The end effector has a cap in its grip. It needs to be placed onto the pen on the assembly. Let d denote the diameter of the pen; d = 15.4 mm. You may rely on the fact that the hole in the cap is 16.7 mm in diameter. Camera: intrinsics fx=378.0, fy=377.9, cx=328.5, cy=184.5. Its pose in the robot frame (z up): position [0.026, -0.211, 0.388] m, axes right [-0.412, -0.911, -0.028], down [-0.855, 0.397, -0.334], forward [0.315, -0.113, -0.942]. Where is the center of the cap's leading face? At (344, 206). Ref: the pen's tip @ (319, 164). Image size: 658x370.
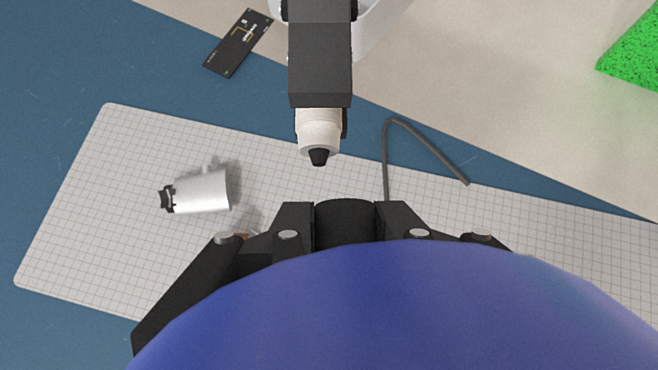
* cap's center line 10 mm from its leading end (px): (345, 236)
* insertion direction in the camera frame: [-0.02, -0.96, 0.27]
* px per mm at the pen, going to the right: 2.9
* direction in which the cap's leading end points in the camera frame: [-0.01, -0.95, 0.31]
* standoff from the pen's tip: 15.8 mm
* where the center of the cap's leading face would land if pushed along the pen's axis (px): (343, 159)
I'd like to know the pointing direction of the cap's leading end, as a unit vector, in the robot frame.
[0.92, -0.40, 0.03]
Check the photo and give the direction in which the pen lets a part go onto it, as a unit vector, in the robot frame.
[0.91, -0.40, 0.07]
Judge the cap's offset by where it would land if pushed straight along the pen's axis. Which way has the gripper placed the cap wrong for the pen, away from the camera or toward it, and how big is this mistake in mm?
Toward the camera, 4.9 mm.
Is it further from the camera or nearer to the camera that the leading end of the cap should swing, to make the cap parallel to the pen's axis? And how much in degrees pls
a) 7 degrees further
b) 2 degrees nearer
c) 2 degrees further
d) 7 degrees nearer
b
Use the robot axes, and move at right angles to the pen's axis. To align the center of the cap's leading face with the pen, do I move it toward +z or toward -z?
-z
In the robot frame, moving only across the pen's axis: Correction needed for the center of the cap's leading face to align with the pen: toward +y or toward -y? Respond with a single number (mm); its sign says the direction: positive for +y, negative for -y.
7.5
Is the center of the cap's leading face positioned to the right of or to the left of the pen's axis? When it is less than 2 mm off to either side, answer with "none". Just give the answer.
right
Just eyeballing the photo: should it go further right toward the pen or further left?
It should go further left.
